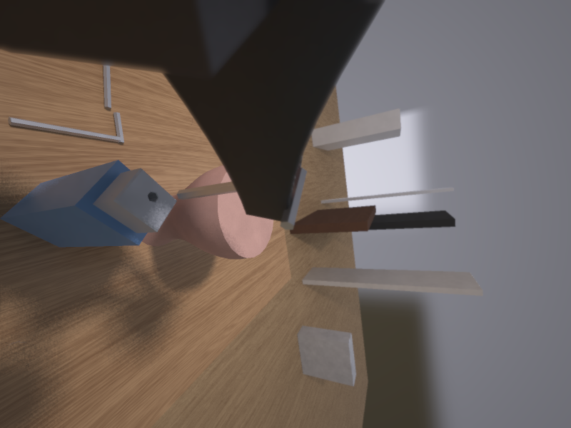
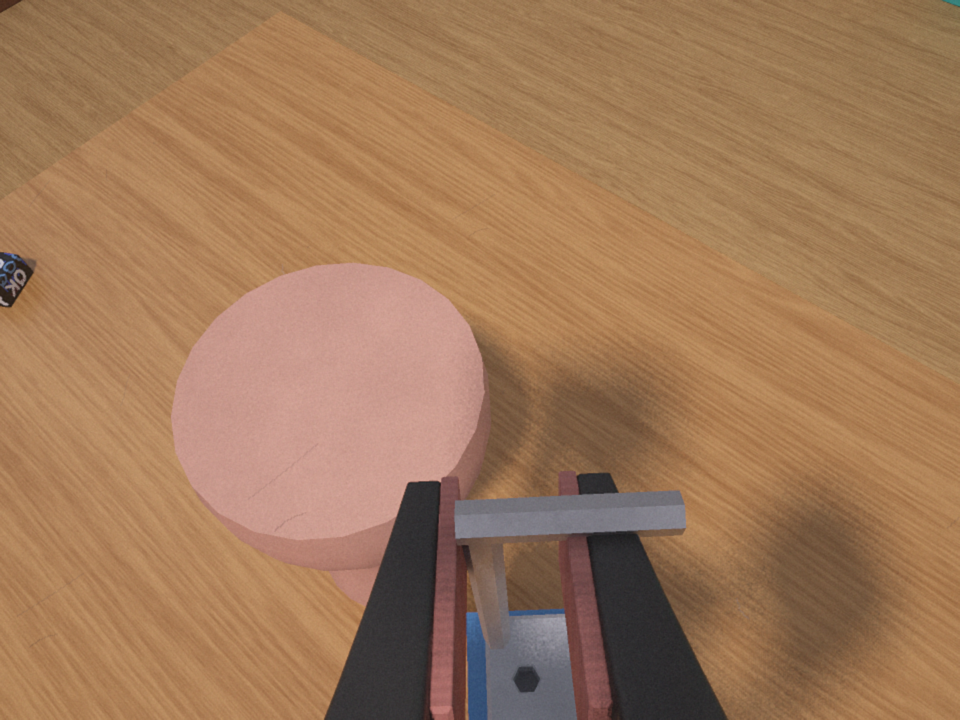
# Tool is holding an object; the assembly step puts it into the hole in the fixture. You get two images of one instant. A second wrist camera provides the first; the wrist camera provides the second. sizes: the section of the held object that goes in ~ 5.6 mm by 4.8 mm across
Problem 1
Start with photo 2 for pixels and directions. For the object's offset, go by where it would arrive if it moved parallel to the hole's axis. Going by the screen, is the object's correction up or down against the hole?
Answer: The correction is down on the screen.

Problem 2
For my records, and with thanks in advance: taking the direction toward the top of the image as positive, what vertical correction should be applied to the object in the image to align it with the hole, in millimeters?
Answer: -6.5 mm

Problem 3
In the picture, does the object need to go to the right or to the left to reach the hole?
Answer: It needs to go to the right.
